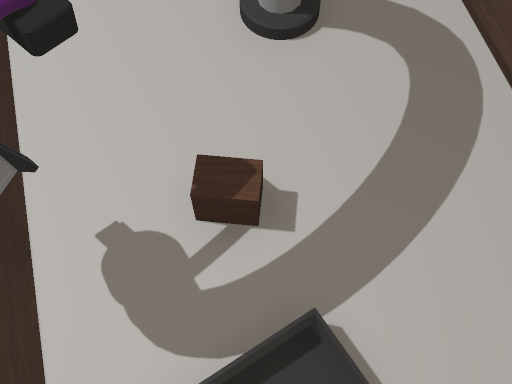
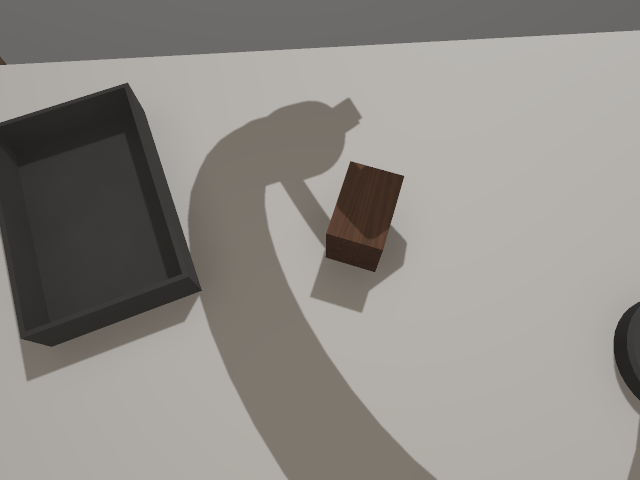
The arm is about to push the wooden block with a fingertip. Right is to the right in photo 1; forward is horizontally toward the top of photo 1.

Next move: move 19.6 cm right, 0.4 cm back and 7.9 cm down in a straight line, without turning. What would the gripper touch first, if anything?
The wooden block
